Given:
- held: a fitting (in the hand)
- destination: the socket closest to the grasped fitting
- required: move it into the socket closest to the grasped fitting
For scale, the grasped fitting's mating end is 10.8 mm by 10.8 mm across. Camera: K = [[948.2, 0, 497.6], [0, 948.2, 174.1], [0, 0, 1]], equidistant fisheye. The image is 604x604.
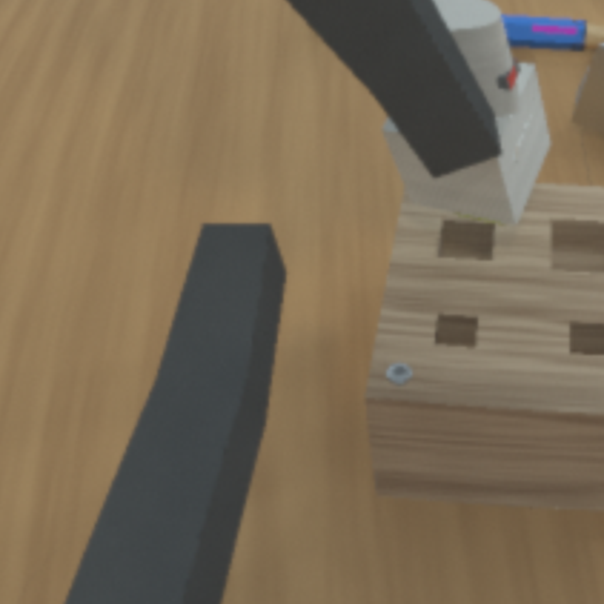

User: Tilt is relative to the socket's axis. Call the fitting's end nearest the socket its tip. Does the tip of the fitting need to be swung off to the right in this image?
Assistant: No.
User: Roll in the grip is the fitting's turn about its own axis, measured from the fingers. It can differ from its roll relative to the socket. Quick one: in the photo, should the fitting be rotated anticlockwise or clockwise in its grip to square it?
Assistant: It should be rotated anticlockwise in its grip.
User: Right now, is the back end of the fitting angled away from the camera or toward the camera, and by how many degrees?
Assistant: Toward the camera, 13 degrees
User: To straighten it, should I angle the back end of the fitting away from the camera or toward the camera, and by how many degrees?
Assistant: Away from the camera, 13 degrees
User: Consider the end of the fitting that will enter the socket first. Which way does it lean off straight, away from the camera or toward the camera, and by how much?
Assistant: Away from the camera, 13°
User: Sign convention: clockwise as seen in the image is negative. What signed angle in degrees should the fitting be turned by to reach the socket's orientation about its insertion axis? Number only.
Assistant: 18
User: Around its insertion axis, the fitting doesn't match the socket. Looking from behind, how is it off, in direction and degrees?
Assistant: Clockwise by 18°
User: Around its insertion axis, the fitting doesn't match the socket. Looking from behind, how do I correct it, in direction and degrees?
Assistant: Counter-clockwise by 18°
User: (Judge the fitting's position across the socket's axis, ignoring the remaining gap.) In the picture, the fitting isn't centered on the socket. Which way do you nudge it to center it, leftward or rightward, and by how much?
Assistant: Leftward, 4.4 mm
